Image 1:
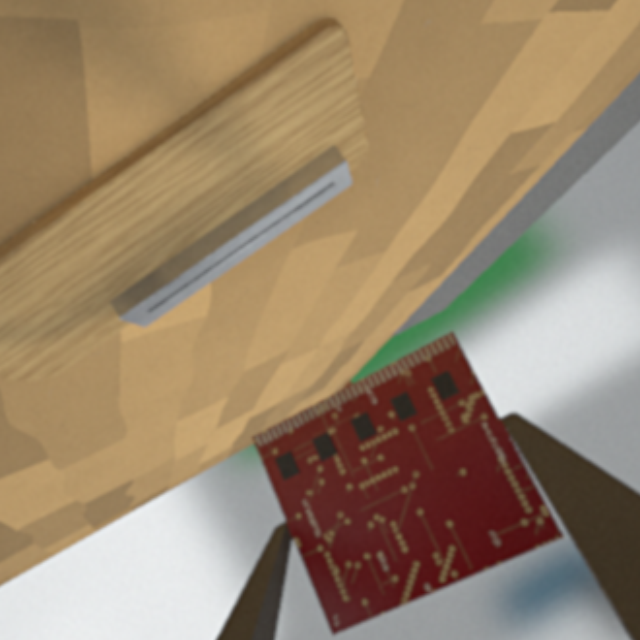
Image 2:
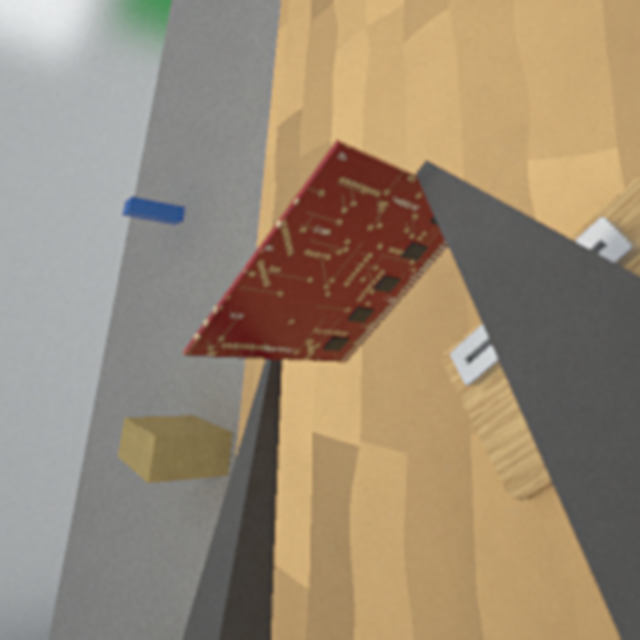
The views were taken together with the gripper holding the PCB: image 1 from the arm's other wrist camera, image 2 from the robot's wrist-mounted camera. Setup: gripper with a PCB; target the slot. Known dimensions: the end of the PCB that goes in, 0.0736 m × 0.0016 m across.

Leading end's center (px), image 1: (348, 386)
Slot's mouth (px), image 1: (240, 249)
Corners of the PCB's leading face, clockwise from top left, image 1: (255, 435), (448, 333), (448, 334), (257, 435)
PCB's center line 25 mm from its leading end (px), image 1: (382, 459)
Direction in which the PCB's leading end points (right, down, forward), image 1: [-0.42, -0.88, 0.22]
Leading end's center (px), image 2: (409, 288)
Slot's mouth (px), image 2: (528, 307)
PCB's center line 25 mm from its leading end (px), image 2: (360, 277)
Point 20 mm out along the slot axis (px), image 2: (495, 302)
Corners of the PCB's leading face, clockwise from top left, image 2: (477, 207), (480, 210), (349, 360), (347, 356)
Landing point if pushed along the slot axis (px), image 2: (513, 303)
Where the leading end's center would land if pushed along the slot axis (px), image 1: (256, 247)
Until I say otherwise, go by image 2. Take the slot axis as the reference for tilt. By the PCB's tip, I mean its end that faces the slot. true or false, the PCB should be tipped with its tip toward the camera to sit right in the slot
true
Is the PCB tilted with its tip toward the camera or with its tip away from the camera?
It's tilted 9° with its tip away from the camera.
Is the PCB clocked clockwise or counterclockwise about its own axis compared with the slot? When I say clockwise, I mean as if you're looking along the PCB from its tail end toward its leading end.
Counterclockwise
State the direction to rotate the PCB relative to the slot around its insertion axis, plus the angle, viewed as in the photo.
clockwise, 7°
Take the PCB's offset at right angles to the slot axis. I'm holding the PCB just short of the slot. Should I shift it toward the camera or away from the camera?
I should shift it toward the camera.
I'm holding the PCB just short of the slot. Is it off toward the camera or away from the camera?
It's off away from the camera.
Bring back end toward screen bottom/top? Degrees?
Toward screen bottom, 2°
